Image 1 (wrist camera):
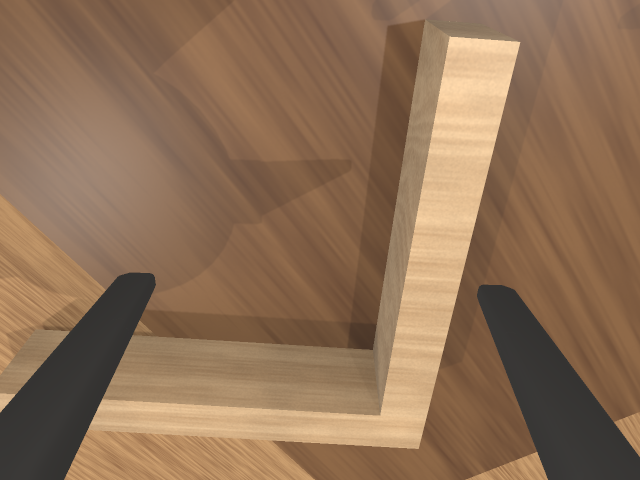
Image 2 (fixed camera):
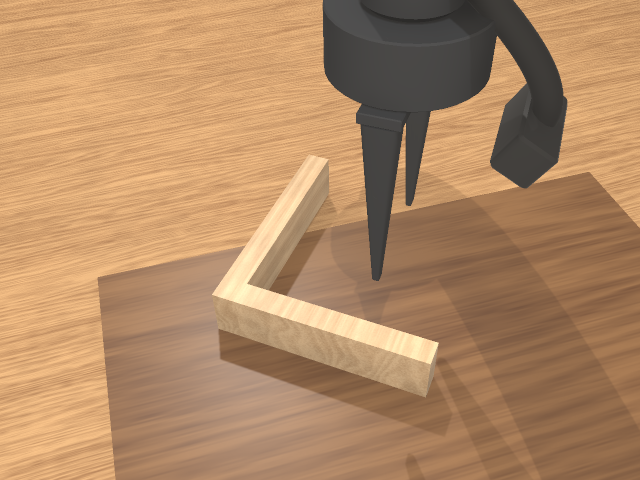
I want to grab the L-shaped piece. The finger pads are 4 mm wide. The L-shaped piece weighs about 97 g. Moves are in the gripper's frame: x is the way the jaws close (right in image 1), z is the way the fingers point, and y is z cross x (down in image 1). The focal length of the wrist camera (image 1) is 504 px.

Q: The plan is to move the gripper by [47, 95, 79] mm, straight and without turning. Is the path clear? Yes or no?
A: No

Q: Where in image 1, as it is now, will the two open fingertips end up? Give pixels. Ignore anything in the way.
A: [353, 365] and [498, 370]

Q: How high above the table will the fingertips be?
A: 3 mm

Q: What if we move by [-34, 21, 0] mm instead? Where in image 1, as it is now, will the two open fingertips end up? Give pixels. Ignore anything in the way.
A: [6, 359] and [298, 369]

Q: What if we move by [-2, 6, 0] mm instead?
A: [149, 303] and [462, 314]

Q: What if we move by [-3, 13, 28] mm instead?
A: [182, 259] and [425, 267]

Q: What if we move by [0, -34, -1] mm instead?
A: [124, 100] and [520, 114]

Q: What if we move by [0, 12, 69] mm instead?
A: [224, 189] and [414, 196]

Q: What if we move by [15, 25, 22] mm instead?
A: [253, 314] and [495, 322]
